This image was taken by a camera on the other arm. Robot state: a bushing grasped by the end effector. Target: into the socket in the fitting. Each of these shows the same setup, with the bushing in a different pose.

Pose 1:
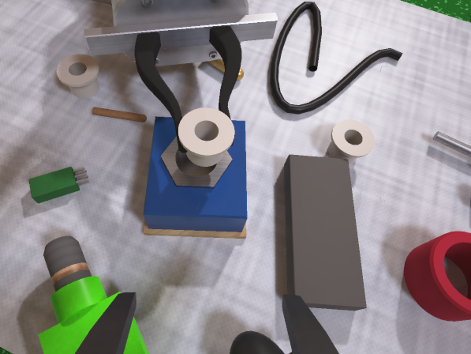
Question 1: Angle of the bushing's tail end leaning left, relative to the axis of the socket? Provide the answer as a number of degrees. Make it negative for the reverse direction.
-1
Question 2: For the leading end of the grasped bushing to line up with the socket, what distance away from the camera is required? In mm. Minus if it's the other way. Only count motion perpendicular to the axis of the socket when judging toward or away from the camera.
1
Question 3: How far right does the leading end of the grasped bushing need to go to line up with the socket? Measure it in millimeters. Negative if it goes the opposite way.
-4
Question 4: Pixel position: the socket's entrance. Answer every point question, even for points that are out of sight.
(196, 157)
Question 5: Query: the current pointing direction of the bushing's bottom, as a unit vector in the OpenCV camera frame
[-0.08, 0.46, 0.88]

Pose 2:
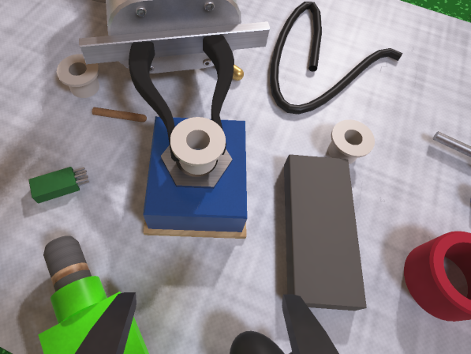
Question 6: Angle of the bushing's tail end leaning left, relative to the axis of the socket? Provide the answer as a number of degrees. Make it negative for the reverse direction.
0
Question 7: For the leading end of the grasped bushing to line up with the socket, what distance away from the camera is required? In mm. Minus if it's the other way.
3
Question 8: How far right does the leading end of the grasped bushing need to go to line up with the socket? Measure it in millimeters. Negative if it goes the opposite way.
-1
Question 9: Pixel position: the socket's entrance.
(196, 157)
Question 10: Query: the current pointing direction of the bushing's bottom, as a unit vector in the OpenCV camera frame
[-0.05, 0.46, 0.88]

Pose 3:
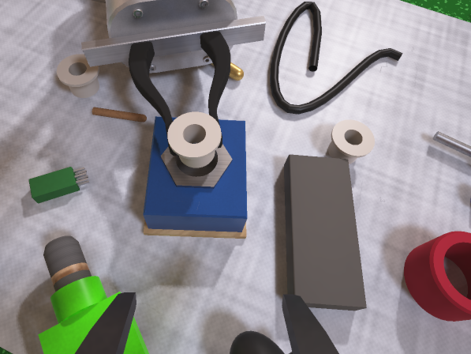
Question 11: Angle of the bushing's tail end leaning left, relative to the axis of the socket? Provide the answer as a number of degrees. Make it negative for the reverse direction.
4
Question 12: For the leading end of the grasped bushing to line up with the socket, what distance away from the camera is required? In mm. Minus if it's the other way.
-2
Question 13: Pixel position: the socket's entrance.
(196, 157)
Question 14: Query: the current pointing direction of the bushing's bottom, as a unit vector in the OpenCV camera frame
[0.02, 0.46, 0.89]

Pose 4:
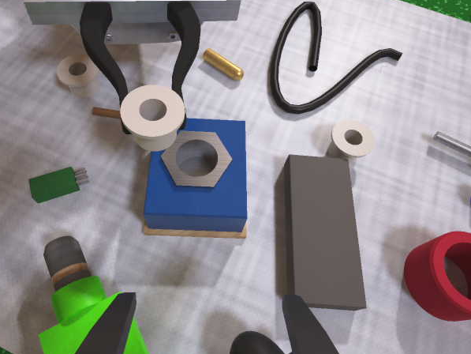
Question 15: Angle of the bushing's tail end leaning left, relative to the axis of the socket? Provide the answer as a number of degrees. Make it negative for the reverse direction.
-2
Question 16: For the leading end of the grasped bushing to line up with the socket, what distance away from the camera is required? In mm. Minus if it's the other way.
1
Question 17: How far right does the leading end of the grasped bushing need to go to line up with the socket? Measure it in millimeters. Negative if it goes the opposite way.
18
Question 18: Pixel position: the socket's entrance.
(196, 157)
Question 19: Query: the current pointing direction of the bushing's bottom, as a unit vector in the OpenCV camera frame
[-0.10, 0.46, 0.88]

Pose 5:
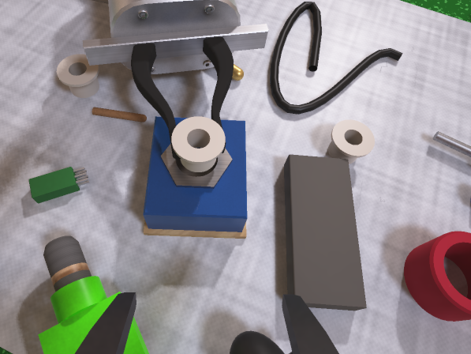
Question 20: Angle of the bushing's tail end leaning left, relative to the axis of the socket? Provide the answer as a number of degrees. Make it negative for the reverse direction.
0
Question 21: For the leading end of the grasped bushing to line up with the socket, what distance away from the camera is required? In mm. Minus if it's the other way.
0
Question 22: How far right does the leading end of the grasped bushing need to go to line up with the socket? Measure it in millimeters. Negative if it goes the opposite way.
-1
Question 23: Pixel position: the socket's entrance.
(196, 157)
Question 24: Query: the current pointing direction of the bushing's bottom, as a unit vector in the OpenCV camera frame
[-0.06, 0.46, 0.89]

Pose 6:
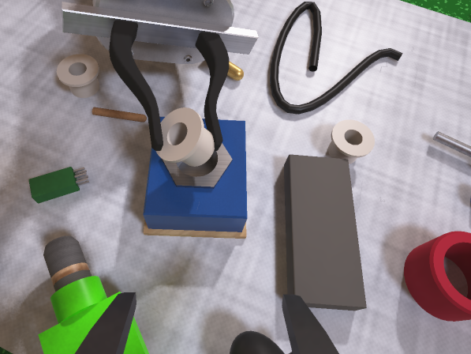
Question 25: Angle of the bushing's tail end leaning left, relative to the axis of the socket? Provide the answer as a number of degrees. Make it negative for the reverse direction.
33
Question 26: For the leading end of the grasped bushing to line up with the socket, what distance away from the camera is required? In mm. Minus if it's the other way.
3
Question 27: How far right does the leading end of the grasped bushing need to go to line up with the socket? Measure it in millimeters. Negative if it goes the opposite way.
-1
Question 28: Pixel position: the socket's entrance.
(196, 157)
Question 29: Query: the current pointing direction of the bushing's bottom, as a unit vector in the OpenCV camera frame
[0.50, 0.32, 0.80]

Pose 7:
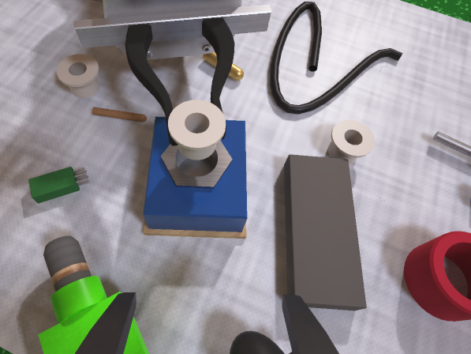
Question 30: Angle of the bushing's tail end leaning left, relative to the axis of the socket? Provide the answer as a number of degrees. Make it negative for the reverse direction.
0
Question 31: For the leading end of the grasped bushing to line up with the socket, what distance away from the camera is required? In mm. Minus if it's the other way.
0
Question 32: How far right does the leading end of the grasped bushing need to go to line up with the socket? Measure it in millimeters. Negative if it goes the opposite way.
0
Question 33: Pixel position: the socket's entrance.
(196, 157)
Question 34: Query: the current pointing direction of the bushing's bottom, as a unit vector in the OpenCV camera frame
[-0.06, 0.46, 0.89]
